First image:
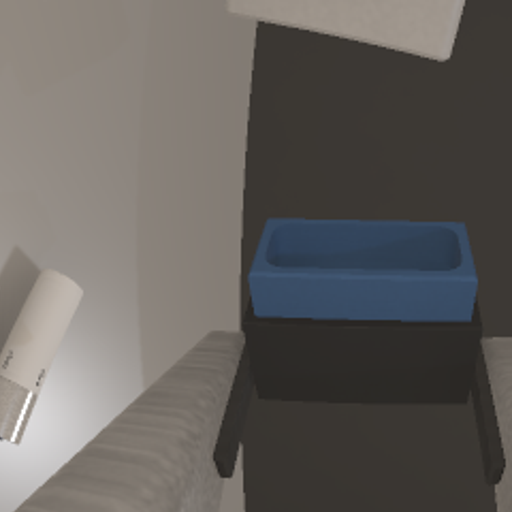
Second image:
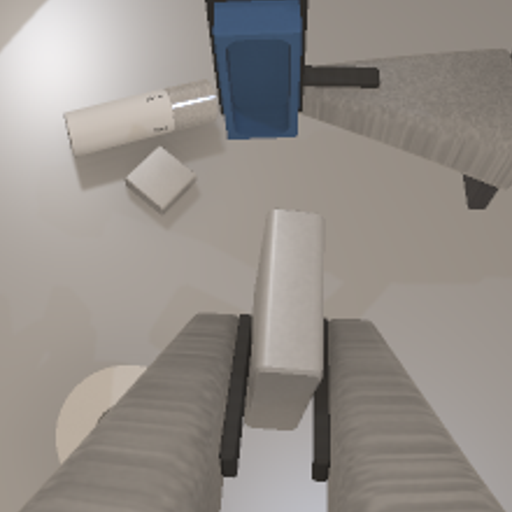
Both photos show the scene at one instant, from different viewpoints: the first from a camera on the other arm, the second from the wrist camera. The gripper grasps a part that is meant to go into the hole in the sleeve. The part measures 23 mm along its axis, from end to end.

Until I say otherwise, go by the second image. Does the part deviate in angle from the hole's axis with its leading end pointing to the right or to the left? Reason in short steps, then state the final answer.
Leading end at [286, 257]
20 mm back along its center line: [279, 381]
If it were straight, that would be at [294, 388]
The difference has a component of 14.4 px to the left
At about 7.35 px/mm, that's 14.4 / 7.35 = 2.0 mm
Its tail end leans asin(2.0 / 20) = 6° that way, so its leading end points to the right
Final answer: right
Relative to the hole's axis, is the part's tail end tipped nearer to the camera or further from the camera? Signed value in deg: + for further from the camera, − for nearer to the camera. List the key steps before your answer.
If it were straight, the part would be seen about 68° from end-on
It's seen about 56° from end-on
Its tail end leans 68 - 56 = 12° nearer to the camera, so its leading end points further from the camera
Final answer: -12
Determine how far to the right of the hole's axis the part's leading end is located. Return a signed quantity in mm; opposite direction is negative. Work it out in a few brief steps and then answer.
Leading end at [286, 257], hole at [260, 92]
Gap along the axis ≈ 29.3 mm
Pushed straight in, it lands at [277, 101]
Its miss has a component of 16.6 px to the right
Scale that way ≈ 5.76 px/mm
Offset = 16.6 / 5.76 = 2.9 mm
Final answer: 2.9
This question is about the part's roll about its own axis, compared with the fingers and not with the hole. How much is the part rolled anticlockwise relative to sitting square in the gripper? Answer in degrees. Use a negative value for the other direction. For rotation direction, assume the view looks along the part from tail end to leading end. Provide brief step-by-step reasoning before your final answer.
Across its leading end, its midline runs from [262, 254] to [309, 259]
Square in the fingers, that would run from [262, 256] to [309, 258]
So it's rolled about 7° clockwise
Final answer: -7
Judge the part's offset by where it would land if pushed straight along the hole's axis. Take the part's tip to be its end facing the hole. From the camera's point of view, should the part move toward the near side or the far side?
Toward the near side.
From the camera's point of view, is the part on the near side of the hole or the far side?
The far side.
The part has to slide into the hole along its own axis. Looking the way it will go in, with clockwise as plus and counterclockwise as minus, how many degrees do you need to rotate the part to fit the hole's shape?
-7°
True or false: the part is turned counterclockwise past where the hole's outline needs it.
False
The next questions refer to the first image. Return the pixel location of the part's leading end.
[338, 32]
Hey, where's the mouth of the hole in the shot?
[363, 245]
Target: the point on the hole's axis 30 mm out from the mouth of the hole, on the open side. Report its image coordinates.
[366, 20]
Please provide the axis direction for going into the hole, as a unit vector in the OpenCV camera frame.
[-0.02, 0.83, 0.56]
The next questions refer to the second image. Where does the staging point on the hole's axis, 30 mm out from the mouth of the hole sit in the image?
[266, 254]
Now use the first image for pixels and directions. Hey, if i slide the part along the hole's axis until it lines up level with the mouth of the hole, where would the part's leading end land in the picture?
[341, 258]
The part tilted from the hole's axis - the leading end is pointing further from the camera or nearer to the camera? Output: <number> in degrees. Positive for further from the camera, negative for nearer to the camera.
-5
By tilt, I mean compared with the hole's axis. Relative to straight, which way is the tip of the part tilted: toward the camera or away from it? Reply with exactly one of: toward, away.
toward
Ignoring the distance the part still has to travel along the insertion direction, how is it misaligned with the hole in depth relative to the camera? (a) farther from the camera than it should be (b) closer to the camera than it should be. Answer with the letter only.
b
